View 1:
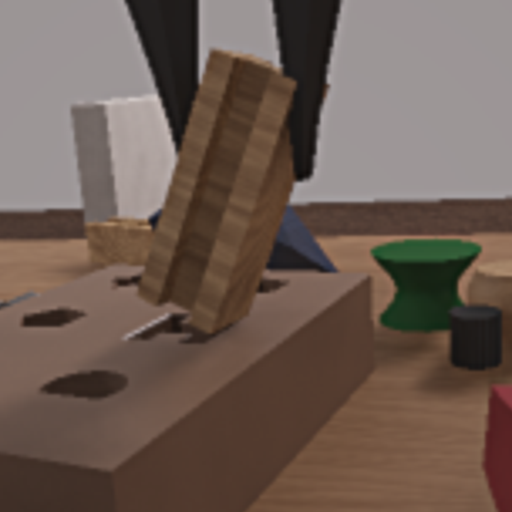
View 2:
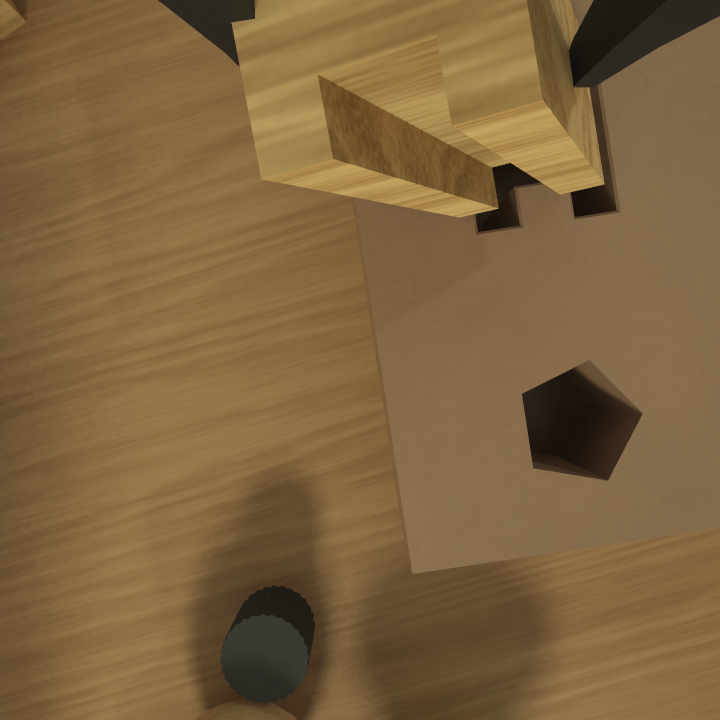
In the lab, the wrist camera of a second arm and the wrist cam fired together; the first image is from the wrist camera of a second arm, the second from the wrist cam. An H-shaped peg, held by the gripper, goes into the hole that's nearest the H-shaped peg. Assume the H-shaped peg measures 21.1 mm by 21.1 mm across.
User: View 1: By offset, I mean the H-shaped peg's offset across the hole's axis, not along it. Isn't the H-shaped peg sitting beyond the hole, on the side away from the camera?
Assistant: No

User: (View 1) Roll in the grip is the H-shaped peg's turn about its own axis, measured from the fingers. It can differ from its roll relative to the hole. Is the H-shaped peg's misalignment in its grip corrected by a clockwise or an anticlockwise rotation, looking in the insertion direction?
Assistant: Clockwise

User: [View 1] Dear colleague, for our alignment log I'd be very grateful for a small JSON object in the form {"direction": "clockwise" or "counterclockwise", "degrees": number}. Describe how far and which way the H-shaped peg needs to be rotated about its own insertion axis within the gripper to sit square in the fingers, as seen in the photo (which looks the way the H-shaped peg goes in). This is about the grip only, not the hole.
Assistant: {"direction": "clockwise", "degrees": 11}

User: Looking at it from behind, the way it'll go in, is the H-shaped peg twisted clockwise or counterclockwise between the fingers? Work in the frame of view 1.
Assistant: counterclockwise

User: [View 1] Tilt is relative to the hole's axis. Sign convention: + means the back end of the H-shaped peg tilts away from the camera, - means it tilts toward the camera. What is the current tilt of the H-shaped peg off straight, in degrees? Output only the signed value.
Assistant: -8

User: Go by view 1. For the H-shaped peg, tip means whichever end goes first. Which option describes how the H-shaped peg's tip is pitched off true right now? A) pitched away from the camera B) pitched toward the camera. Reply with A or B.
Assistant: A

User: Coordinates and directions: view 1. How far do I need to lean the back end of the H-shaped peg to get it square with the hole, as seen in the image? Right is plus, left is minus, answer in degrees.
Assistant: -22°

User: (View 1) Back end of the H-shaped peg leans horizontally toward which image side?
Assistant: Right

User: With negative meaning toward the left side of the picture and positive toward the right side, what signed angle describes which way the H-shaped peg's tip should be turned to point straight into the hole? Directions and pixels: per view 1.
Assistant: +22°

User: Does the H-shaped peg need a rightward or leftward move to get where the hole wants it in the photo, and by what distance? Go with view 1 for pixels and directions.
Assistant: Leftward, 2.5 mm

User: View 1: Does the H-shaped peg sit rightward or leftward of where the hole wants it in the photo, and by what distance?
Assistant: Rightward, 2.5 mm
